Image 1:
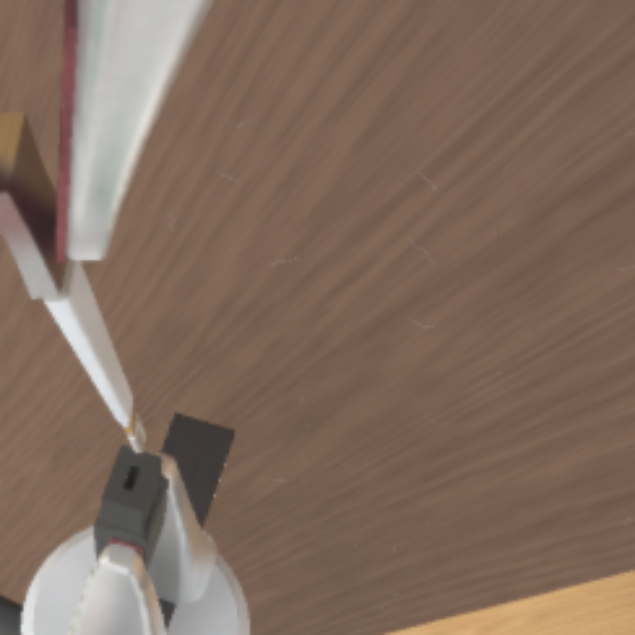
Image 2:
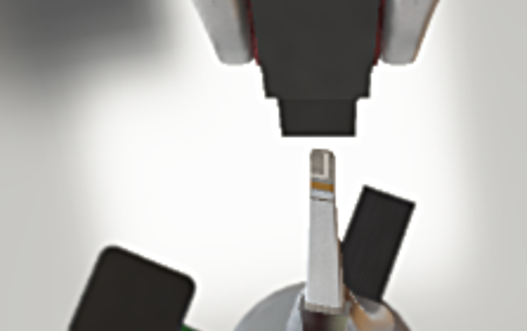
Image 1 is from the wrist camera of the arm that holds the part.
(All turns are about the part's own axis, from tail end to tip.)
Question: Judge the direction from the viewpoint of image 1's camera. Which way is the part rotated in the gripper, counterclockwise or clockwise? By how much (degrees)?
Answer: clockwise, 10°
